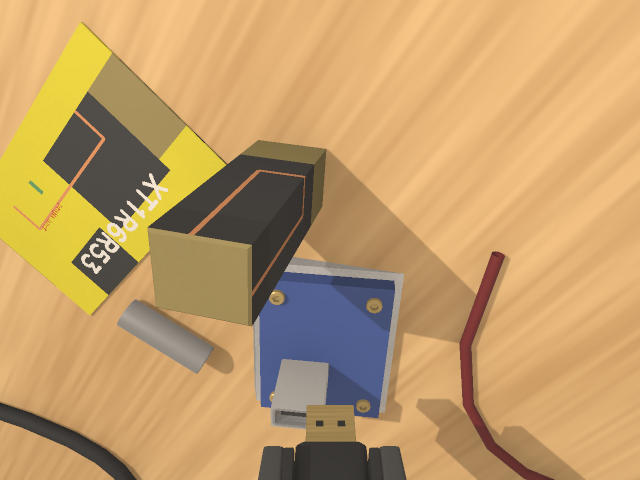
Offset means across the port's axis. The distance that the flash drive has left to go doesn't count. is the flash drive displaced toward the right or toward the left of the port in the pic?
toward the right
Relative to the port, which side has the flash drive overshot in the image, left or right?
Right
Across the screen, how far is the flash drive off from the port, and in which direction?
8.5 mm to the right
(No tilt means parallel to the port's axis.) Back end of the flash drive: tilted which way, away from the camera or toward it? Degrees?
Away from the camera, 6°
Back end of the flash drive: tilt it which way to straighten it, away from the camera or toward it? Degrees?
Toward the camera, 6°
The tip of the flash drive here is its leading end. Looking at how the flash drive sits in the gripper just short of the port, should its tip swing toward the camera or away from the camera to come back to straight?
Its tip should swing 6° away from the camera.
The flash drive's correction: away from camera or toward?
Away from the camera.
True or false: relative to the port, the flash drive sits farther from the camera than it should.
False
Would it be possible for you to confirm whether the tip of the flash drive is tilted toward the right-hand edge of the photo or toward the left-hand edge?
It is tilted toward the left-hand edge.
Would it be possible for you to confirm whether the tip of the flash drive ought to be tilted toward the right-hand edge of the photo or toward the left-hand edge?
It ought to be tilted toward the right-hand edge.
